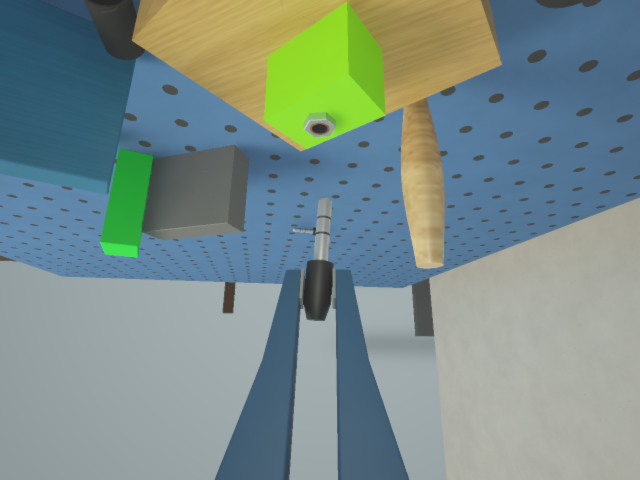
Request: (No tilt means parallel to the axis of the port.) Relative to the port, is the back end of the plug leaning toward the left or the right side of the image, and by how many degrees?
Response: Toward the left side, 4 degrees
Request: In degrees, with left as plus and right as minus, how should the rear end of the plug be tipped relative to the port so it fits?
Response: -4°
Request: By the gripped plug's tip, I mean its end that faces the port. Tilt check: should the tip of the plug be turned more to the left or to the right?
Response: left
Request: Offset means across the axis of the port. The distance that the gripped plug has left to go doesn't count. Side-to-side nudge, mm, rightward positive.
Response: -2.8 mm
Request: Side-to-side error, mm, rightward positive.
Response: 2.8 mm
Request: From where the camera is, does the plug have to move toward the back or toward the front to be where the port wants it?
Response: front
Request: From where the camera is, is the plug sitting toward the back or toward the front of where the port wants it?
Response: back
